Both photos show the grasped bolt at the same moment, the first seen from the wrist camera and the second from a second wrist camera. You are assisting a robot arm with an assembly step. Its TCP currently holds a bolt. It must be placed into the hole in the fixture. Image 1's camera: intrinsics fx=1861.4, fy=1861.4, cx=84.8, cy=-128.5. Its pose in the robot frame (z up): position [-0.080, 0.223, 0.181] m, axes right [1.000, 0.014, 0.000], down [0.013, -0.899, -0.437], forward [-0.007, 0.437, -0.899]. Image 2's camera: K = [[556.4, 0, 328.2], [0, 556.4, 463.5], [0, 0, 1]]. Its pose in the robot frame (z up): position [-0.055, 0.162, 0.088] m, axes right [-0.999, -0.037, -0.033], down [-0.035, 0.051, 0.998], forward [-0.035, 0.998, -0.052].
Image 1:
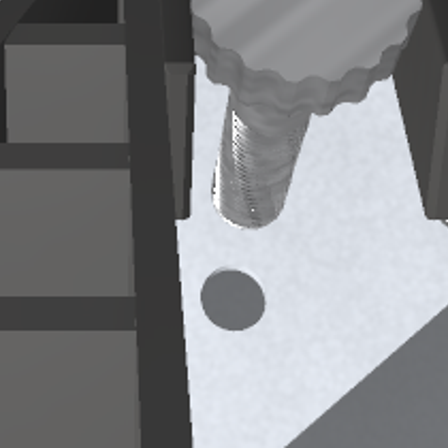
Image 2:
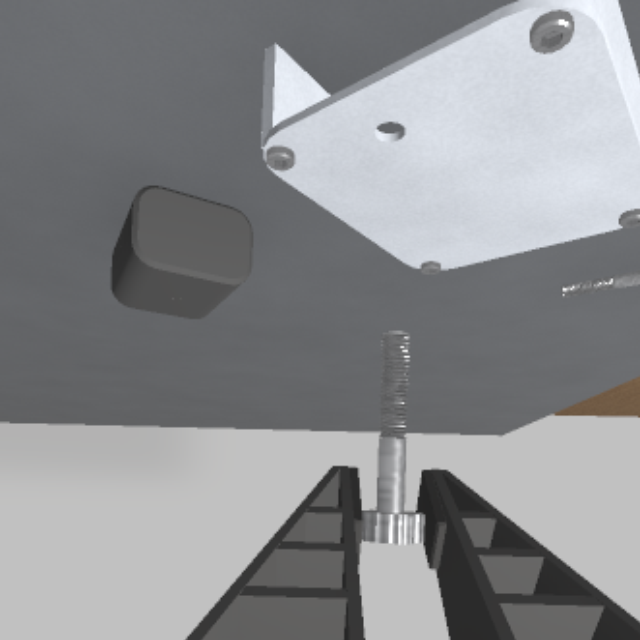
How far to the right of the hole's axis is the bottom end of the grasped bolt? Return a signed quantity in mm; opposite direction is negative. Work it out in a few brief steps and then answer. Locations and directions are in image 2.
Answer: Leading end at [395, 334], hole at [389, 132]
Gap along the axis ≈ 38.0 mm
Pushed straight in, it lands at [401, 125]
Its miss has a component of 11.6 px right
Scale that way ≈ 5.56 px/mm
Offset = 11.6 / 5.56 = 2.1 mm
=> 2.1
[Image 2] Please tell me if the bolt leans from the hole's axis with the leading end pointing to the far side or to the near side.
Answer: Near side
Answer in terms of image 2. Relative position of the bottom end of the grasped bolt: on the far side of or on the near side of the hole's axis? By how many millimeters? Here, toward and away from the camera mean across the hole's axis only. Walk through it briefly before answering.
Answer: Image 2: leading end at [395, 334], hole at [389, 132]
Image 1: leading end at [247, 195], hole at [233, 297]
Let g be the gap along the axis, d the offset away from image 2's camera, and s the offset to the right in image 2
s ≈ 2.1 mm
In image 2 it looks 30.6 mm out along the axis: 0.83 g + 0.56 d - 0.01 s = 30.6
In image 1 it looks 6.7 mm out along the axis: 0.24 g + 0.87 d - 0.43 s = 6.7
Solving: g = 38.1 mm, d = -1.8 mm
=> Near side, 1.8 mm
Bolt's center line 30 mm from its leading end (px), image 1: [291, 17]
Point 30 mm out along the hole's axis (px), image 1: [263, 200]
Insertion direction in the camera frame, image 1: [0.00, 0.44, 0.90]
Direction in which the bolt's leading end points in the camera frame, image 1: [0.00, 0.46, 0.89]
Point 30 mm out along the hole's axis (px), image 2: [385, 293]
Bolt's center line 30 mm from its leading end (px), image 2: [390, 505]
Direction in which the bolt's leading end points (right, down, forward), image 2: [0.03, -1.00, 0.02]
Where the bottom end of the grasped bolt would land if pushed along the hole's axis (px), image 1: [212, 320]
